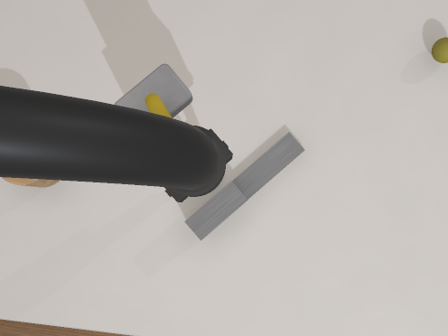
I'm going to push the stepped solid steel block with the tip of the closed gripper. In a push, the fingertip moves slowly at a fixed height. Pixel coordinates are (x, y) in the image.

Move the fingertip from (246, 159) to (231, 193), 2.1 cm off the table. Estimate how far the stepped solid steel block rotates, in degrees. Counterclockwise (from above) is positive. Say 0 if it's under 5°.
0
